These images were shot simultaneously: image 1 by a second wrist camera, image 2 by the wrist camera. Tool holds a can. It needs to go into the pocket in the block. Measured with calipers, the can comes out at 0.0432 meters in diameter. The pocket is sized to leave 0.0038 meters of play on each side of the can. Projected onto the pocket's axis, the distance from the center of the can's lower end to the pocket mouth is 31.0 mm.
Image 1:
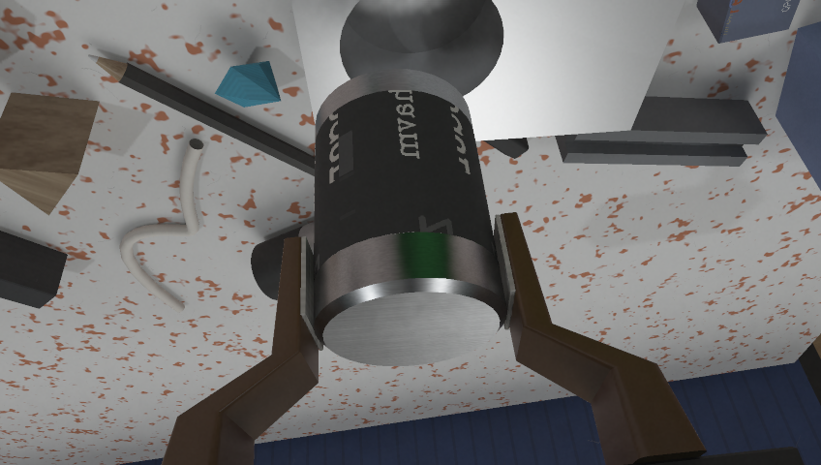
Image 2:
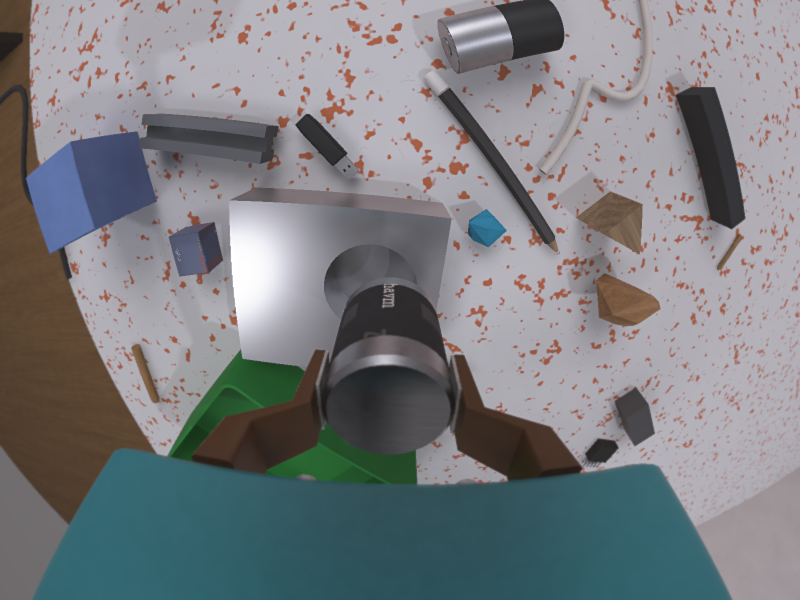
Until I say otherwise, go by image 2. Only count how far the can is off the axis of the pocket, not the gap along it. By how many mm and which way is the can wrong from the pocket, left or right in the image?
11.2 mm right
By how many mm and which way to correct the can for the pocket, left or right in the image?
11.2 mm left
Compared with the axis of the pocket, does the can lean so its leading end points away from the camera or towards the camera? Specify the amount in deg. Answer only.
away, 1°
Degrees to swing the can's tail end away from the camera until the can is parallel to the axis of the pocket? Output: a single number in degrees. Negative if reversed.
1
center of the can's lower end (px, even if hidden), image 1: (393, 123)
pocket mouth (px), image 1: (422, 48)
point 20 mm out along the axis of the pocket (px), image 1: (429, 92)
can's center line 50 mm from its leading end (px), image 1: (407, 280)
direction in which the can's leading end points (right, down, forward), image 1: [-0.08, -0.83, 0.55]
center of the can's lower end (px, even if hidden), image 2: (390, 319)
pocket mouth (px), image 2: (370, 289)
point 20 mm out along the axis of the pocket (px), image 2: (367, 306)
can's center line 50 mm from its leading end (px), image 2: (388, 388)
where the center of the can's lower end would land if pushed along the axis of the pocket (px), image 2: (391, 290)
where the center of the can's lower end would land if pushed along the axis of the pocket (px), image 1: (386, 51)
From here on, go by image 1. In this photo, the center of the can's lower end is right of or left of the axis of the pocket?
left
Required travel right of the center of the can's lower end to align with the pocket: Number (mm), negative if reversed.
11.2
